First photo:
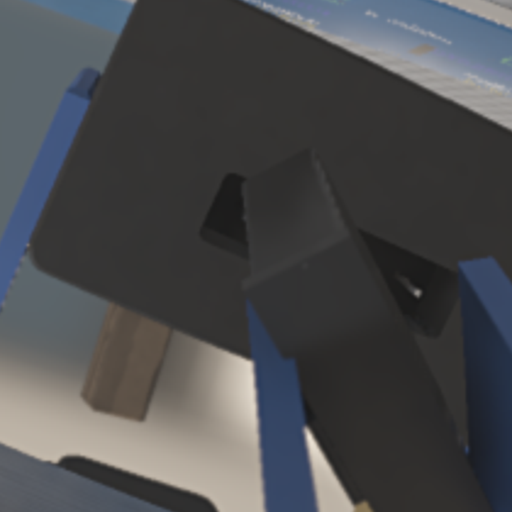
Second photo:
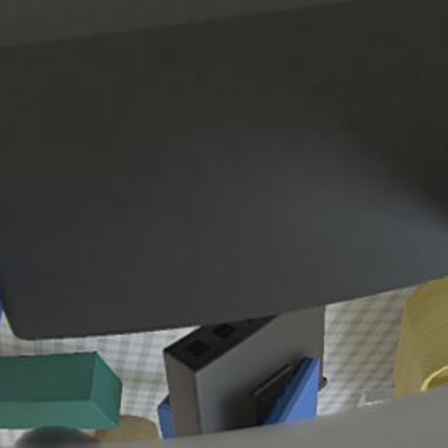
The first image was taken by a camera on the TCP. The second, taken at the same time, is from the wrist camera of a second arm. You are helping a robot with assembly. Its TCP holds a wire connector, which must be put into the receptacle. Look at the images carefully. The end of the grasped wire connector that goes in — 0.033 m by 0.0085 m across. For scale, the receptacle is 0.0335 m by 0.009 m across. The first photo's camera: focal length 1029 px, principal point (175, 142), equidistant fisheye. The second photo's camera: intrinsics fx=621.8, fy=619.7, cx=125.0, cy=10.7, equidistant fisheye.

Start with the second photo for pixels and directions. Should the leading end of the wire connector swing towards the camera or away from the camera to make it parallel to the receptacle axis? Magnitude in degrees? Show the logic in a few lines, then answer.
Leading end at (249, 313)
20 mm back along its center line: (253, 389)
If it were straight, that would be at (250, 377)
The difference has a component of 13.5 px towards the camera
At about 4.05 px/mm, that's 13.5 / 4.05 = 3.3 mm
Its rear end leans asin(3.3 / 20) = 9° that way, so its leading end points away from the camera
=> towards, 9°

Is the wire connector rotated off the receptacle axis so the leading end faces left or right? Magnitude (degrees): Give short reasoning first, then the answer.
Leading end at (249, 313)
20 mm back along its center line: (253, 389)
If it were straight, that would be at (250, 377)
The difference has a component of 2.5 px right
At about 5.2 px/mm, that's 2.5 / 5.2 = 0.5 mm
Its rear end leans asin(0.5 / 20) = 1° that way, so its leading end points left
=> left, 1°

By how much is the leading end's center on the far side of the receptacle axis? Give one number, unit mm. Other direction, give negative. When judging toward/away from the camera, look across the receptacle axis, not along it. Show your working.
The second photo: leading end at (249, 313), receptacle at (237, 247)
The first photo: leading end at (346, 294), receptacle at (336, 258)
Let g be the gap along the axis, d the offset away from the second photo's camera, and s the offset to the right in the second photo
s ≈ 1.7 mm
In the second photo it looks 12.1 mm out along the axis: 0.73 g - 0.68 d + 0.01 s = 12.1
In the first photo it looks -1.7 mm across the axis (right is positive): 0.86 d - 0.51 s = -1.7
Solving: g = 15.6 mm, d = -1.0 mm
=> -1.0

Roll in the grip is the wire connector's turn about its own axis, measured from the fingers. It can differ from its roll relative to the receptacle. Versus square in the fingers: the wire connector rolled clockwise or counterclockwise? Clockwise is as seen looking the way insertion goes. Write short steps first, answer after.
Across its leading end, its midline runs from (176, 361) to (310, 270)
Square in the fingers, that would run from (204, 374) to (284, 262)
So it's rolled about 20° counterclockwise
=> counterclockwise

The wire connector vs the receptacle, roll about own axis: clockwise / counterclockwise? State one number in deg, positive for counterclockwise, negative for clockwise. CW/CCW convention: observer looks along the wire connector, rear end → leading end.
-36
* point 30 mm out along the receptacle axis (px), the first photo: (397, 325)
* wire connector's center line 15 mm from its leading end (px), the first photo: (366, 356)
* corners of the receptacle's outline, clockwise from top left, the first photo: (227, 169), (468, 277), (437, 341), (196, 237)
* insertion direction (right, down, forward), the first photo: [-0.04, -0.10, 0.99]
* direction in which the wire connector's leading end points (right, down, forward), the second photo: [-0.14, -0.97, -0.19]
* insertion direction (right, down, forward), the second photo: [-0.14, -0.93, -0.35]
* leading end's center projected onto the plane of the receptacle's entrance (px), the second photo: (247, 250)
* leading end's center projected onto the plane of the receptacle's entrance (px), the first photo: (320, 263)

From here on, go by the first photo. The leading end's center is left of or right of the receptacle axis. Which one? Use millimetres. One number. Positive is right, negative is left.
-1.9
